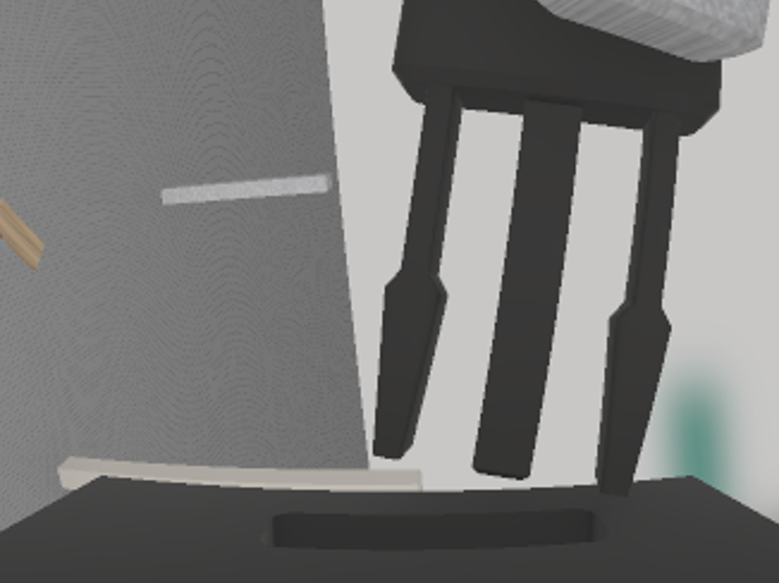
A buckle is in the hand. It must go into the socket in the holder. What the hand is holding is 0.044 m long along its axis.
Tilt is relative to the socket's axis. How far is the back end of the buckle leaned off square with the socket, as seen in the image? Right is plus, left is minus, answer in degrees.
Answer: 9°
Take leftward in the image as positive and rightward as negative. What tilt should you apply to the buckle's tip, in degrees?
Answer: -9°
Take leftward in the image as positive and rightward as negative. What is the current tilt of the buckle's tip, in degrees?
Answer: 9°
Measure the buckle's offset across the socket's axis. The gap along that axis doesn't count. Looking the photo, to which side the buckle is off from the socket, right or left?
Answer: Right
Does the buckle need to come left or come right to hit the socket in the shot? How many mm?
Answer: Left, 4.6 mm
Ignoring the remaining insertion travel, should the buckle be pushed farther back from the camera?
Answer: No.
